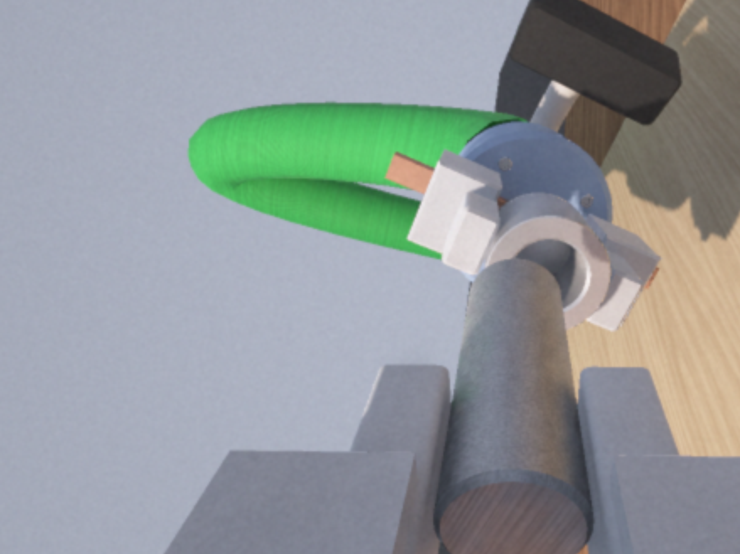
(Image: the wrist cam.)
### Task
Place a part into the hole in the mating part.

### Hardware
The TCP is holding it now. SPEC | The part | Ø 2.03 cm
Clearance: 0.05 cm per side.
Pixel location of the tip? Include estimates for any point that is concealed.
(515, 297)
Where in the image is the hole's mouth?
(548, 277)
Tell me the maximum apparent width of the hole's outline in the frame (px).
79
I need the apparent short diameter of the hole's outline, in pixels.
72
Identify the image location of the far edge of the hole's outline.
(556, 312)
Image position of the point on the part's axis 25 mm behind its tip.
(514, 369)
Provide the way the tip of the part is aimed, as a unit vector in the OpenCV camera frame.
[0.02, -0.47, 0.88]
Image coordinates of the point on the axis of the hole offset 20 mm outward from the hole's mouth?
(559, 308)
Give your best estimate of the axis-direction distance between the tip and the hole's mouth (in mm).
24.2
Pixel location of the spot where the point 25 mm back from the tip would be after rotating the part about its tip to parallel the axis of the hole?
(524, 353)
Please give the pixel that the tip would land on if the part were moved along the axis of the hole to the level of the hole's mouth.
(509, 261)
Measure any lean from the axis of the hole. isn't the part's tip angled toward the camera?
yes
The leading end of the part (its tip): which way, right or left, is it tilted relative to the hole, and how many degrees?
Right, 6°
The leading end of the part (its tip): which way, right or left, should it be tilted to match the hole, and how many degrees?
Left, 6°
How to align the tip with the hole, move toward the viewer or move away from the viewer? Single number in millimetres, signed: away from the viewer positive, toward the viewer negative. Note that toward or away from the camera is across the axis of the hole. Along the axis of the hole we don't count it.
7.4
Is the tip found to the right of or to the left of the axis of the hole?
left
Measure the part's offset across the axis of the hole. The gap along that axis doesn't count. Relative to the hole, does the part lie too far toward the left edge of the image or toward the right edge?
It lies too far toward the left edge.
